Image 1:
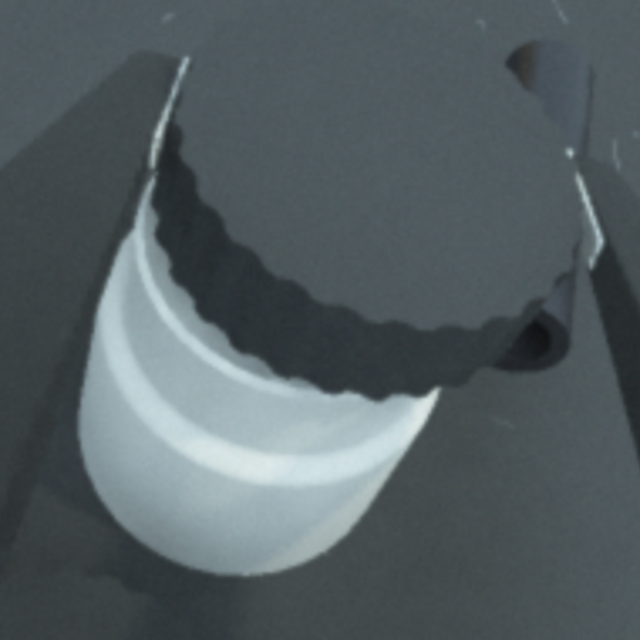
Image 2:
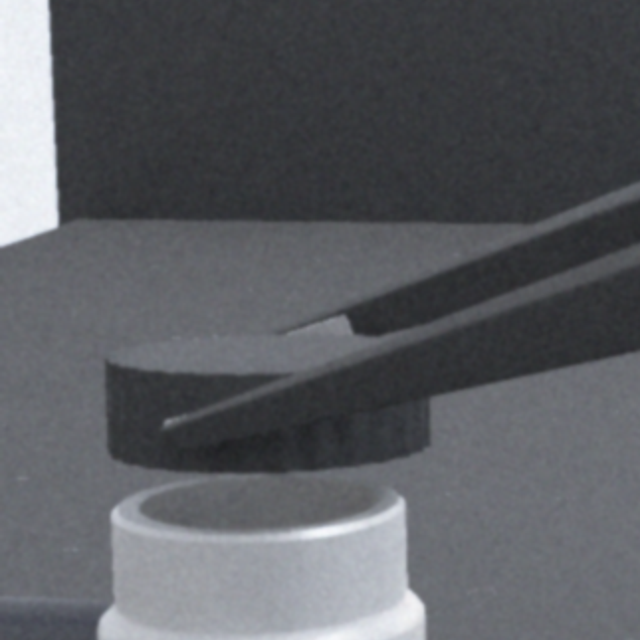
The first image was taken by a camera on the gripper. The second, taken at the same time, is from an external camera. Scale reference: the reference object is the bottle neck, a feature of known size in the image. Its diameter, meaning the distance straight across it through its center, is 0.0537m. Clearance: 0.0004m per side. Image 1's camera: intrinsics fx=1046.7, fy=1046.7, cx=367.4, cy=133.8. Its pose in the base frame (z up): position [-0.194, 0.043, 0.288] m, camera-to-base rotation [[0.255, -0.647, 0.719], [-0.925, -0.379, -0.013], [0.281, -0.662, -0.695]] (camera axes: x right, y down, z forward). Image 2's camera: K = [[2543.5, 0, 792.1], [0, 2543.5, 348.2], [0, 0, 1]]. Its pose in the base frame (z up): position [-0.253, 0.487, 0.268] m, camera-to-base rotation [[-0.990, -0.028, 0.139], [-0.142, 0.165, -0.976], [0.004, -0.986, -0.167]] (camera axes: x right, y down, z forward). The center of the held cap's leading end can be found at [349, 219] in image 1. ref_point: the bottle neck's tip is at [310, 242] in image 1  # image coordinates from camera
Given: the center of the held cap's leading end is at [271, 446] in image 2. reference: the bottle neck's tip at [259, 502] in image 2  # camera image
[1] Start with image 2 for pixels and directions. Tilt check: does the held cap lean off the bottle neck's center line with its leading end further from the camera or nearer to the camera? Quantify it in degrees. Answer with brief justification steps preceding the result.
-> Leading end at [271, 446]
10 mm back along its center line: [270, 394]
If it were straight, that would be at [269, 394]
The difference has a component of 0.4 px further from the camera
At about 0.97 px/mm, that's 0.4 / 0.97 = 0.4 mm
Its rear end leans asin(0.4 / 10) = 2° that way, so its leading end points nearer to the camera
Answer: 2° nearer
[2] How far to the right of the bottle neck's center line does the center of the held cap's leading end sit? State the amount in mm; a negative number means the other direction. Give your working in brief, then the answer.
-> Leading end at [271, 446], bottle neck at [259, 502]
Gap along the axis ≈ 9.7 mm
Pushed straight on, it lands at [273, 497]
Its miss has a component of 13.5 px to the right
Scale that way ≈ 5.45 px/mm
Offset = 13.5 / 5.45 = 2.5 mm
Answer: 2.5
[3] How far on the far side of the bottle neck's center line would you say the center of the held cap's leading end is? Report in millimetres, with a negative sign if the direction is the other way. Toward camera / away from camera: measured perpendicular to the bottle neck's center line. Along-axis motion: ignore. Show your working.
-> Image 2: leading end at [271, 446], bottle neck at [259, 502]
Image 1: leading end at [349, 219], bottle neck at [310, 242]
Let g be the gap along the axis, d the offset away from image 2's camera, and s the offset to the right in image 2
s ≈ 2.5 mm
In image 2 it looks 10.3 mm out along the axis: 0.98 g + 0.22 d = 10.3
In image 1 it looks 4.2 mm across the axis (right is positive): 0.94 d + 0.34 s = 4.2
Solving: g = 9.7 mm, d = 3.6 mm
Answer: 3.6
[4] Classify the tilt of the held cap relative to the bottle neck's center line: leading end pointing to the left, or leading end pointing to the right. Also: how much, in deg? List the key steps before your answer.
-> Leading end at [271, 446]
10 mm back along its center line: [270, 394]
If it were straight, that would be at [269, 394]
The difference has a component of 0.3 px to the right
At about 5.46 px/mm, that's 0.3 / 5.46 = 0.1 mm
Its rear end leans asin(0.1 / 10) = 1° that way, so its leading end points to the left
Answer: 1° left
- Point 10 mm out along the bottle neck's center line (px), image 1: [326, 202]
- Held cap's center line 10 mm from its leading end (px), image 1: [371, 177]
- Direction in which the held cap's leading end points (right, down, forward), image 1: [-0.32, 0.65, 0.69]
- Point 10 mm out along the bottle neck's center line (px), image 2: [258, 449]
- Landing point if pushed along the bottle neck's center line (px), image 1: [333, 257]
